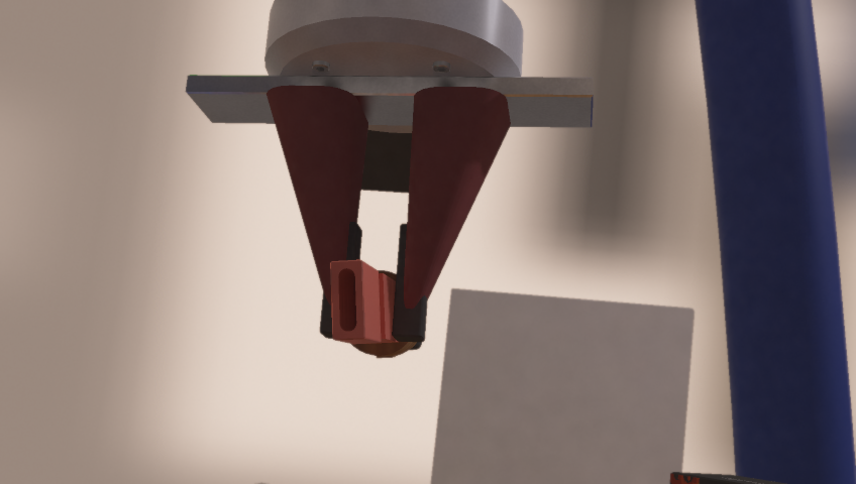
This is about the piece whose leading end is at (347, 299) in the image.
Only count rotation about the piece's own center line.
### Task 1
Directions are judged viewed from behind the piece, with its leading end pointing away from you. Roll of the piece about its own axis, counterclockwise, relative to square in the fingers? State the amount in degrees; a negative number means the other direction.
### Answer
-5
